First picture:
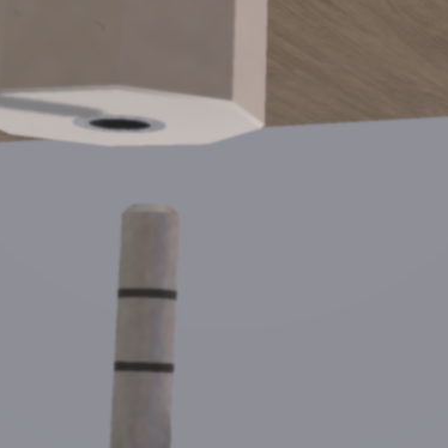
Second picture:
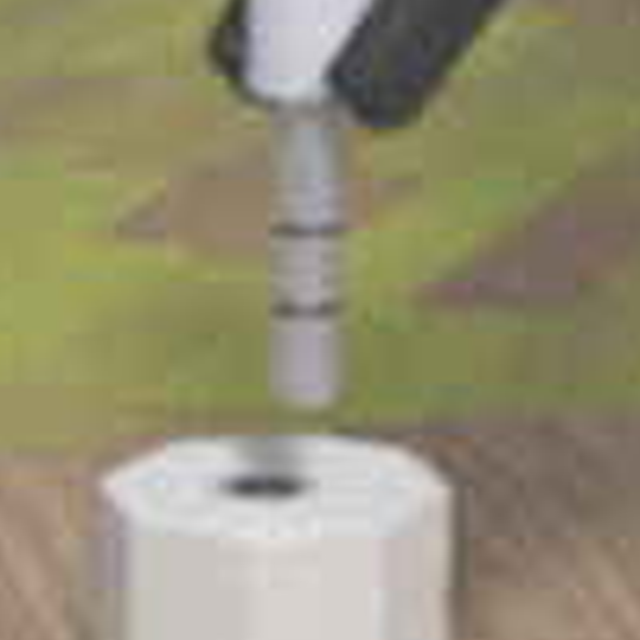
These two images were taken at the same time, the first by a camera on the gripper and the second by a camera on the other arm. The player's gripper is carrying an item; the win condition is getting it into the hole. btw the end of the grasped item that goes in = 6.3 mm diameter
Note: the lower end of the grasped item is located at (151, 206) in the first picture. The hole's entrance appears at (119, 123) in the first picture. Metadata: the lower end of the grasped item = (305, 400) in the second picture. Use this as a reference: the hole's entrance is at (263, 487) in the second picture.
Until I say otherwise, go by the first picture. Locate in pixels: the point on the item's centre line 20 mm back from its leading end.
(142, 397)
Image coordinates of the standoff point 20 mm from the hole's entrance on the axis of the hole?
(110, 306)
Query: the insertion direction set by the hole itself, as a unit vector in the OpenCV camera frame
[0.03, -0.96, 0.28]
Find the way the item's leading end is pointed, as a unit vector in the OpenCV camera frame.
[0.03, -0.96, 0.28]
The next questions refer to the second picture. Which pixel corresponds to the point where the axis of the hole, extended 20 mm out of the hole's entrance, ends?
(266, 285)
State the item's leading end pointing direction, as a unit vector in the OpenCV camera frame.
[0.06, 0.92, 0.39]
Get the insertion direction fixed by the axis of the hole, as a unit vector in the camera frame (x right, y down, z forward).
[0.06, 0.92, 0.39]
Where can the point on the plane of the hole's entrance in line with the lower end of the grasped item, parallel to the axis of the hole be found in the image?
(303, 492)
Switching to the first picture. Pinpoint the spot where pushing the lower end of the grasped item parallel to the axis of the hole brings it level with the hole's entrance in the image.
(155, 122)
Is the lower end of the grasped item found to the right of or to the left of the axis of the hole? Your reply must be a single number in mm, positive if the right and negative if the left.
3.9
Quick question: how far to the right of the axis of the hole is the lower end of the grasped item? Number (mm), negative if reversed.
3.9
